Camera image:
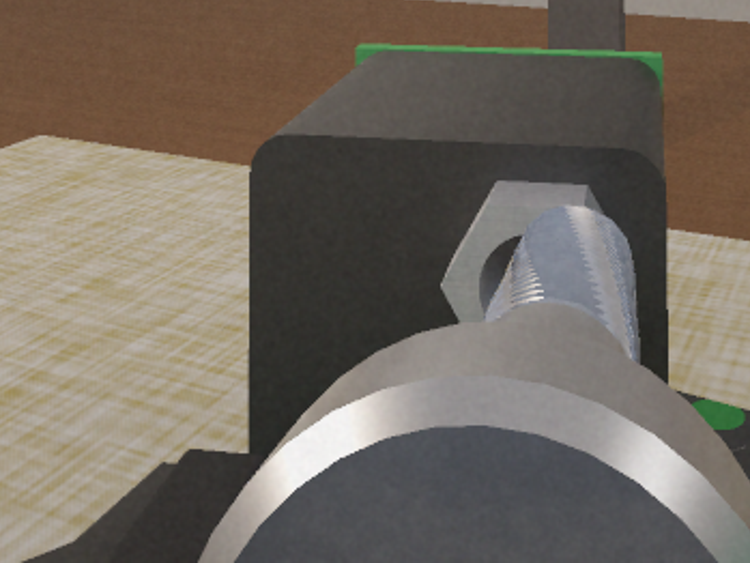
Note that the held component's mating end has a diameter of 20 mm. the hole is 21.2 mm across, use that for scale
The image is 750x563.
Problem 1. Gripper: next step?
Swing the held component's rear end 10.5° farther from the camera, pivoting on its tip. Shift the held component 5.6 mm left and 14.5 mm farther from the camera. Then push it straight in.
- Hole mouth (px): (535, 292)
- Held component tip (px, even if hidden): (574, 265)
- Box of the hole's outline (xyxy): [479, 234, 592, 350]
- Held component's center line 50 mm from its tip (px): (556, 359)
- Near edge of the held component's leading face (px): (585, 209)
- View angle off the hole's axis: 24.3°

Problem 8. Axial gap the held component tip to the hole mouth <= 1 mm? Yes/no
No
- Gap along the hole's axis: 19.0 mm
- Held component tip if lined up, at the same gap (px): (523, 341)
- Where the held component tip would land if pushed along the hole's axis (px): (581, 223)
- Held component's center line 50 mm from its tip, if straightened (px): (545, 439)
